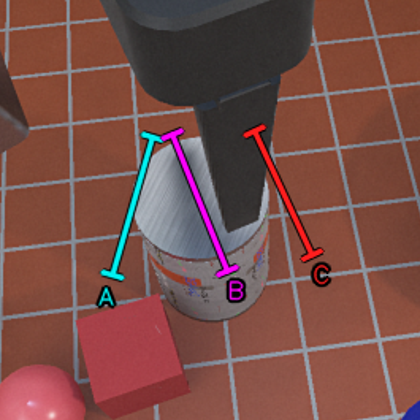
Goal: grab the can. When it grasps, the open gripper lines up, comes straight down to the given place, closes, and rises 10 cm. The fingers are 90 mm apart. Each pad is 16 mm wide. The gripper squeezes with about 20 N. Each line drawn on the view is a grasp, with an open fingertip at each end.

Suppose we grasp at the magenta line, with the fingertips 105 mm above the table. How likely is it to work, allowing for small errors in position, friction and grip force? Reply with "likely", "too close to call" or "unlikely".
likely
